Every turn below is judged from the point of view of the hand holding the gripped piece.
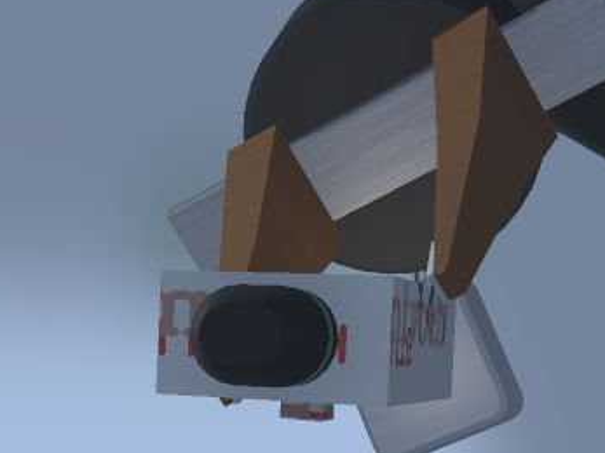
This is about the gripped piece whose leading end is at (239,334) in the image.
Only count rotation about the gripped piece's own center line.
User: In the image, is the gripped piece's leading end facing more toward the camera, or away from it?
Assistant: toward
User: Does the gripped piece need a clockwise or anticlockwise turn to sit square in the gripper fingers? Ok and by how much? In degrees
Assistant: 27° clockwise
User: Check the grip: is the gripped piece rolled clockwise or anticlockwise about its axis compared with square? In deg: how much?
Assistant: 27° anticlockwise
